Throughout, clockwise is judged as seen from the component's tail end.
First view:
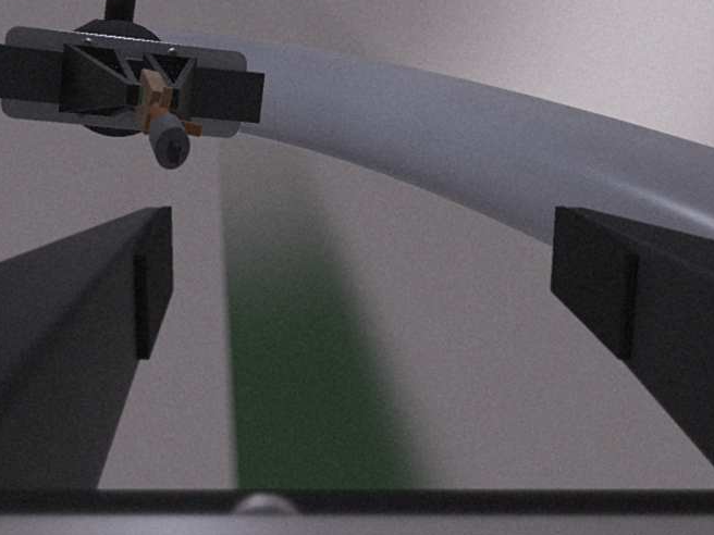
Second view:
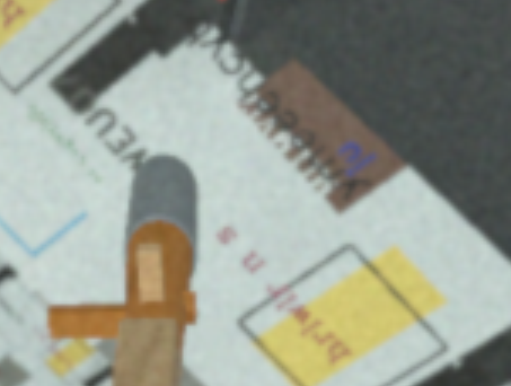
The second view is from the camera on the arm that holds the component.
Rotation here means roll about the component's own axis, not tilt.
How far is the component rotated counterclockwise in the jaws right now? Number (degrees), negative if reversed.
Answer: 7
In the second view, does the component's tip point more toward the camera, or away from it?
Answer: Away
